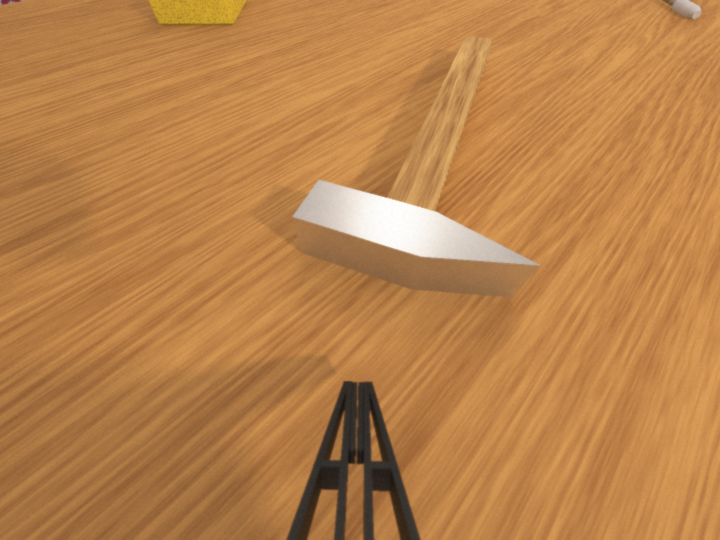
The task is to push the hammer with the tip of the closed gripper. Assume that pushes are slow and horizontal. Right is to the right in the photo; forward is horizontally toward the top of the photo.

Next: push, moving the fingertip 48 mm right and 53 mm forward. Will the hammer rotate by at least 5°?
Yes.
